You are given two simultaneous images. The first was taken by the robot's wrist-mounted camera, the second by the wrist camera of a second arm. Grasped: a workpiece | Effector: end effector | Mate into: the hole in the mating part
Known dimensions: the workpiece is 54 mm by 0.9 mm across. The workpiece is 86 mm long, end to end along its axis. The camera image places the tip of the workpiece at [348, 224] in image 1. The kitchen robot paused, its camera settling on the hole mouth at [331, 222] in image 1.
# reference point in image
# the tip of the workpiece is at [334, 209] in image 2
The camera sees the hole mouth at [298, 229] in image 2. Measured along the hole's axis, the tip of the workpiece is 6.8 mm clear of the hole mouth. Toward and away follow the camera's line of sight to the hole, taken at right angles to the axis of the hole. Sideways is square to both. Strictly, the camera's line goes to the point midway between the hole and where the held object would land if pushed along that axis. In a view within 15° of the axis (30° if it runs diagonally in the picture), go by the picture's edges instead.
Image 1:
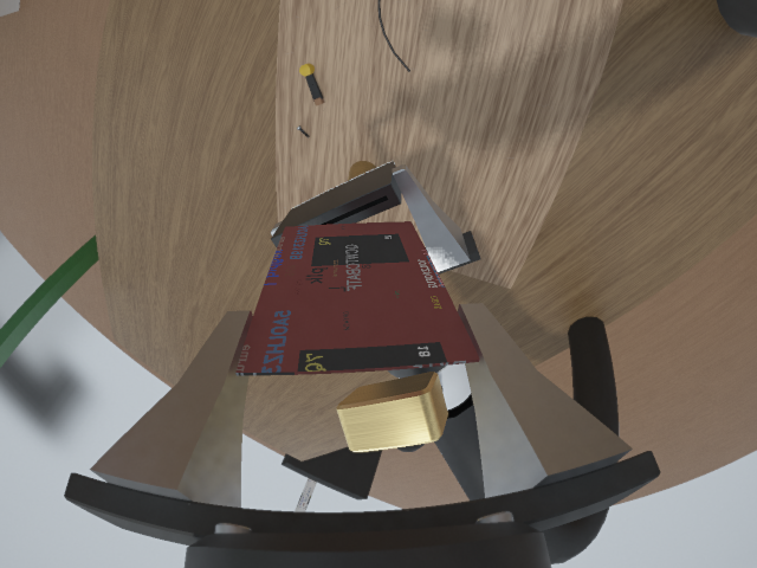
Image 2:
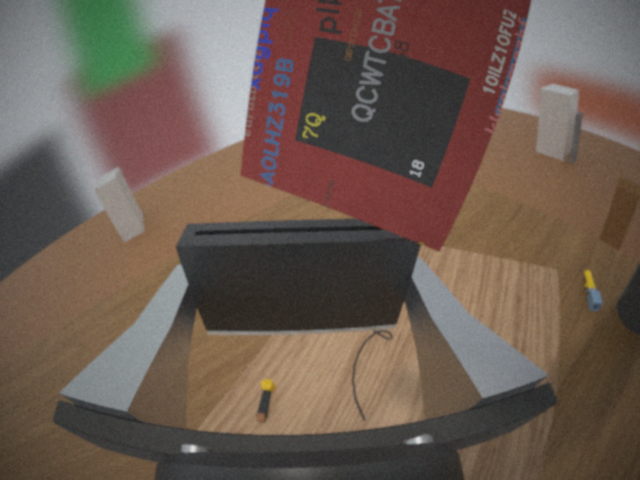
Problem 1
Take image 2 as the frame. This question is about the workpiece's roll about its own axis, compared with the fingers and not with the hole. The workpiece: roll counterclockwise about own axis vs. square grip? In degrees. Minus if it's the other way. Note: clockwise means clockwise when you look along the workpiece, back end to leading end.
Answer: 0
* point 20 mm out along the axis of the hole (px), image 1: [322, 243]
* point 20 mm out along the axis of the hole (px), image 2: [296, 155]
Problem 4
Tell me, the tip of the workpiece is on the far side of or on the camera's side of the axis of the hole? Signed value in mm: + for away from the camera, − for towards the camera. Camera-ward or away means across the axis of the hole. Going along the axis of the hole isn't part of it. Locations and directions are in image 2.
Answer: -1.1
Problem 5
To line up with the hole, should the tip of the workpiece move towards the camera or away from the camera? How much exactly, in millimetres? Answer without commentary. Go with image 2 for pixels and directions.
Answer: 1.1 mm away
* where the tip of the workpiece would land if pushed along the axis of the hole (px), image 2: [333, 232]
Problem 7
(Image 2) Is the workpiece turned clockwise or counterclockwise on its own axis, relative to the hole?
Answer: clockwise
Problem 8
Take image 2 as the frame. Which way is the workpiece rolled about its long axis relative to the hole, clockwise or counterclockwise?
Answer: clockwise
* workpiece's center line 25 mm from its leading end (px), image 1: [349, 249]
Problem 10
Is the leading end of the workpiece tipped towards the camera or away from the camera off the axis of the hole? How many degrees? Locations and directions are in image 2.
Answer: 1° towards
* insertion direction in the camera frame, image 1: [0.09, -0.58, 0.81]
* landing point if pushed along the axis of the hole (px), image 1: [350, 217]
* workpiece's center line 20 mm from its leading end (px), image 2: [355, 129]
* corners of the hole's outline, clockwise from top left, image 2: [196, 230], [399, 225], [402, 229], [194, 235]
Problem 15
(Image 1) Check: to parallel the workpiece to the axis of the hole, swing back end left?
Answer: yes
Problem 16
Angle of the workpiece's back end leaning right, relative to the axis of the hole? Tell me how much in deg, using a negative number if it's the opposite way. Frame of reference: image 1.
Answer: 7
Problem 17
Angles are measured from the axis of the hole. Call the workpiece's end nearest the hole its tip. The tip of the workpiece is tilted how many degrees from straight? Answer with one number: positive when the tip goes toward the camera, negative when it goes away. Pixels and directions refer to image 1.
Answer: -8°
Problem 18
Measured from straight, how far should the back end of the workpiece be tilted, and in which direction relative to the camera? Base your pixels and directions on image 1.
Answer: 8°, away from the camera
